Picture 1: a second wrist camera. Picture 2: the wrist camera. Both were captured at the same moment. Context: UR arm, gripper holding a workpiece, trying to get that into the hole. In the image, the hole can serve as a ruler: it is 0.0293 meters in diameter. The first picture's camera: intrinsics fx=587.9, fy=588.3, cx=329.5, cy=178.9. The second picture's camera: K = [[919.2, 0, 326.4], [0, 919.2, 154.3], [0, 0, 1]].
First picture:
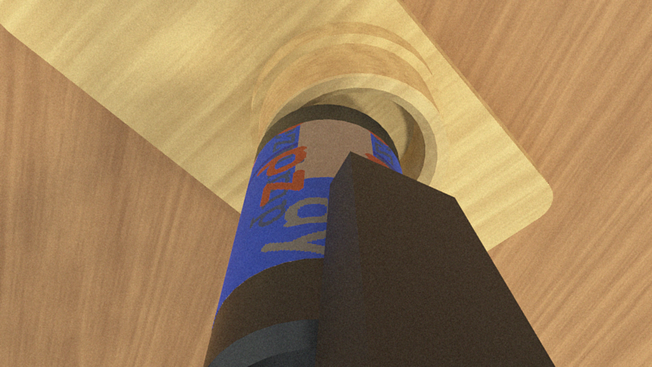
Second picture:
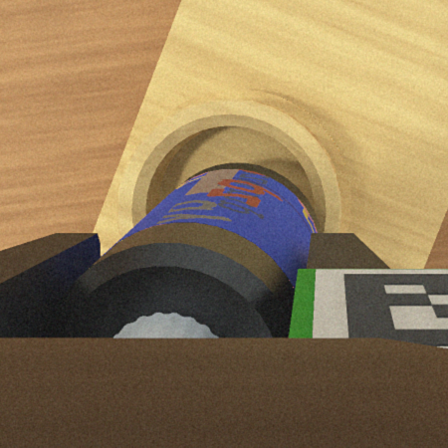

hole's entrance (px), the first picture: [354, 164]
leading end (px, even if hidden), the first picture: [327, 166]
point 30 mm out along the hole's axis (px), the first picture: [373, 266]
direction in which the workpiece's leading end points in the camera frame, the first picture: [0.01, -0.50, 0.87]
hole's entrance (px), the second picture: [228, 211]
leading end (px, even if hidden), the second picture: [240, 242]
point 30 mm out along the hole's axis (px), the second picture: [205, 235]
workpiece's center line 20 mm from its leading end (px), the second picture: [222, 274]
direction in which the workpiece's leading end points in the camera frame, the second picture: [0.04, -0.14, 0.99]
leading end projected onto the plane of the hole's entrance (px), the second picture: [241, 241]
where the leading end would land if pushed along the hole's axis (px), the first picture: [326, 163]

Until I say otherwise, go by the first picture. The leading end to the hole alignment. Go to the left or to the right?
right

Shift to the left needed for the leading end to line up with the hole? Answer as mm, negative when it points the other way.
-5.4

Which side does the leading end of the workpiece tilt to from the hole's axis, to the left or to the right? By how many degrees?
3° right

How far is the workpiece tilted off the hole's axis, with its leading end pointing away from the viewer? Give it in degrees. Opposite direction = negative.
5

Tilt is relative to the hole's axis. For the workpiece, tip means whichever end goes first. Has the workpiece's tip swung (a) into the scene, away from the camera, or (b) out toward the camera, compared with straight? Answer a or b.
a

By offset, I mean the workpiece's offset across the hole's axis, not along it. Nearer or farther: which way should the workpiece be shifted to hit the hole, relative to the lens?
Farther
